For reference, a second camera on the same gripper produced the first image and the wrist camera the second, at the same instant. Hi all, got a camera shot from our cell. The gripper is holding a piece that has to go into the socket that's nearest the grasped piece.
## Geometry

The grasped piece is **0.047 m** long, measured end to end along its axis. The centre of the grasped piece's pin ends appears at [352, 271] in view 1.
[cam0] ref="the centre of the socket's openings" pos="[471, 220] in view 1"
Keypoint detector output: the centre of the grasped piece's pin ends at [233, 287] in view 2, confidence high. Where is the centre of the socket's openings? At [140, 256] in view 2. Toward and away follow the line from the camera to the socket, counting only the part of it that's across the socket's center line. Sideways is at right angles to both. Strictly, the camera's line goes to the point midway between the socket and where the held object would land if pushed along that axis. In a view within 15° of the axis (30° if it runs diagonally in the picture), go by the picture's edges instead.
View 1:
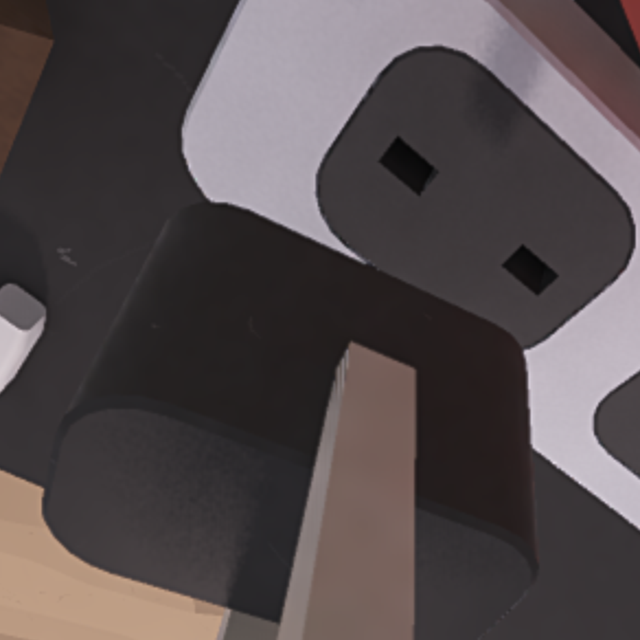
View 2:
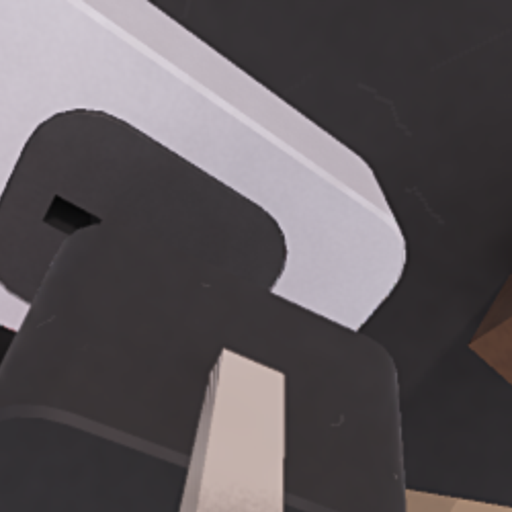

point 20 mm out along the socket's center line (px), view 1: [438, 301]
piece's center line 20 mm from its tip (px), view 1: [333, 367]
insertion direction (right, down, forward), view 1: [0.23, -0.72, 0.66]
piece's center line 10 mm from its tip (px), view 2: [225, 329]
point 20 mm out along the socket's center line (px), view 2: [141, 333]
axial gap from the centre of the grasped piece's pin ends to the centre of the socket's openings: 13 mm
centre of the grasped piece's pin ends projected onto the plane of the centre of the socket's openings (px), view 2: [225, 239]
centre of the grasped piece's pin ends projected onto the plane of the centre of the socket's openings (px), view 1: [380, 221]
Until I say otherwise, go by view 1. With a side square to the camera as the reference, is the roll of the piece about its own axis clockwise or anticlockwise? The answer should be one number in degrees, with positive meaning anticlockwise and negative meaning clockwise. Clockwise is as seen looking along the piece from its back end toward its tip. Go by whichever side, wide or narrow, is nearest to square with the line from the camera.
-13
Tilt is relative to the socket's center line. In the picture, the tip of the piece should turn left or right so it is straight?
right
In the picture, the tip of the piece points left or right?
left
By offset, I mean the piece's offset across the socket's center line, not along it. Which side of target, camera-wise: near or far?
Far.
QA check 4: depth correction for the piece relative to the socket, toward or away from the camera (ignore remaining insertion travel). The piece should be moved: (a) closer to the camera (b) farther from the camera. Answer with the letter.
a
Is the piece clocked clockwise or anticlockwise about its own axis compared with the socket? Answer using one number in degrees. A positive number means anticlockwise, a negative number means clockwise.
10
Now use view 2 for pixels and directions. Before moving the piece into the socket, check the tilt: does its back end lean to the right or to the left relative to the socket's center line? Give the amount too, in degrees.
11° left
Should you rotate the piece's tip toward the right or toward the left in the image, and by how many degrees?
Toward the left, 11°
